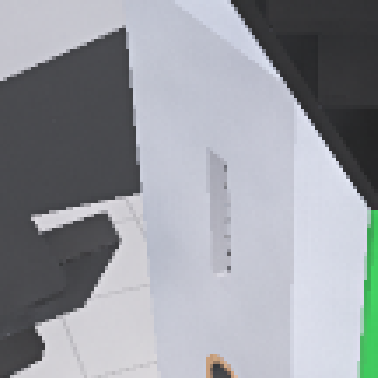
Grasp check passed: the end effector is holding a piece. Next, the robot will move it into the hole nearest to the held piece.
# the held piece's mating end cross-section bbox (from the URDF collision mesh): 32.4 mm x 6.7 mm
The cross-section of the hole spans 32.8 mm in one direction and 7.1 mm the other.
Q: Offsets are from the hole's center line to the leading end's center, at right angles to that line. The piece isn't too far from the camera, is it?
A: Yes, it is.

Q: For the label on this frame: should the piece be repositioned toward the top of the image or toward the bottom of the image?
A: Bottom

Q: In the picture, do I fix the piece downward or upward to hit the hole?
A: Fix it downward in the picture.

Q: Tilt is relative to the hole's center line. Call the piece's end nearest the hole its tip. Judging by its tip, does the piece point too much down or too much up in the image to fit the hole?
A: down

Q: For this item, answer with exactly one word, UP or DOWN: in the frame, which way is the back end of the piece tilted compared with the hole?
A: UP

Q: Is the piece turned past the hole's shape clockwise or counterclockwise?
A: clockwise

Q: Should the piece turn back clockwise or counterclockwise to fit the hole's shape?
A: counterclockwise

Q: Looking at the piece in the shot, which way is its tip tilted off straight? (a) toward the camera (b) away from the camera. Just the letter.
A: b

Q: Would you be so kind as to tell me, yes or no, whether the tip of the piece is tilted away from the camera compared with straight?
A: Yes
